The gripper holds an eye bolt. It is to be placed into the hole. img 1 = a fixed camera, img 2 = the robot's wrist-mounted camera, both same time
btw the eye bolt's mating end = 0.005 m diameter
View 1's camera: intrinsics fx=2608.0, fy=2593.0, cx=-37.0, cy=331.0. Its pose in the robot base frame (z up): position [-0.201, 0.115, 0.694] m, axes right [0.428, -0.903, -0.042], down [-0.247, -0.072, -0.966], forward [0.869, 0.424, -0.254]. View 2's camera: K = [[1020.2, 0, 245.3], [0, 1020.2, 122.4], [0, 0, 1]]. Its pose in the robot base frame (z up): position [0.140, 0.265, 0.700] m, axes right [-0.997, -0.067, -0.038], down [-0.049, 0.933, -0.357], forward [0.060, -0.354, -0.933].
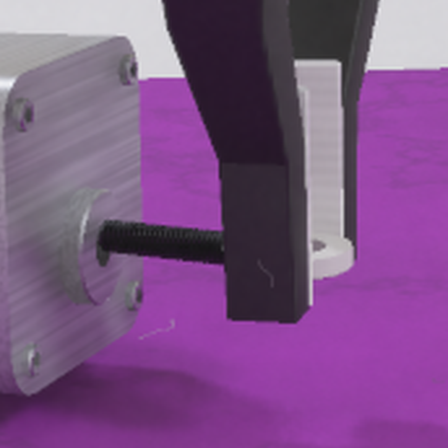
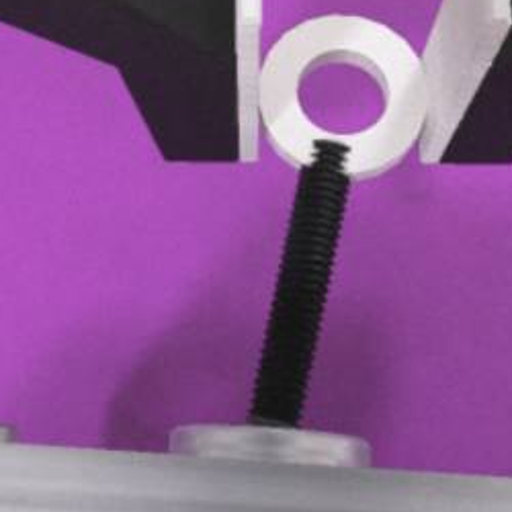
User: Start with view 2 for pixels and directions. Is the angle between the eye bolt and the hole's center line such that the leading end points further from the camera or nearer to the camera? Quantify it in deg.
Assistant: 0 degrees
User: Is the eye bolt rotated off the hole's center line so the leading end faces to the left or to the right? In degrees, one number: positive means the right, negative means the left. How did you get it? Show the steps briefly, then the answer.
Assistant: Leading end at (272, 427)
30 mm back along its center line: (340, 104)
If it were straight, that would be at (290, 97)
The difference has a component of 49.6 px to the right
At about 10.6 px/mm, that's 49.6 / 10.6 = 4.7 mm
Its back end leans asin(4.7 / 30) = 9° that way, so its leading end points to the left
Final answer: -9
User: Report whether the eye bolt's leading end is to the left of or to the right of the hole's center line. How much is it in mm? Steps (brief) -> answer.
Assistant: Leading end at (272, 427), hole at (270, 434)
Gap along the axis ≈ 0.5 mm
Pushed straight in, it lands at (272, 433)
Its miss has a component of 1.6 px to the right
Scale that way ≈ 11.8 px/mm
Offset = 1.6 / 11.8 = 0.1 mm
Final answer: Right, 0.1 mm
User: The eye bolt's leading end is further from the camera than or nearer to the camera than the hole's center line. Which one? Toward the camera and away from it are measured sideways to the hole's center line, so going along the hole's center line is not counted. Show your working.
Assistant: View 2: leading end at (272, 427), hole at (270, 434)
View 1: leading end at (106, 235), hole at (103, 247)
Let g be the gap along the axis, d the offset away from view 2's camera, and s the offset to the right in view 2
s ≈ 0.1 mm
In view 2 it looks 0.6 mm out along the axis: 1.0 g - 0.07 d = 0.6
In view 1 it looks -1.8 mm across the axis (down is positive): 0.97 d + 0.26 s = -1.8
Solving: g = 0.5 mm, d = -1.9 mm
Final answer: Nearer
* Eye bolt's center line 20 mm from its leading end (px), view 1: (227, 248)
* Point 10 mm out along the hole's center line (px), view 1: (167, 251)
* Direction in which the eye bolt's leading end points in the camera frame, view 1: [-0.83, -0.12, 0.55]
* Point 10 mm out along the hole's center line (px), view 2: (277, 318)
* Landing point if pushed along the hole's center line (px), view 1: (103, 235)
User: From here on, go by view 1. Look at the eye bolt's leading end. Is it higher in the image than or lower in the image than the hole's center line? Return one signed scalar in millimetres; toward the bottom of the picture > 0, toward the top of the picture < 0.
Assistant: -1.8
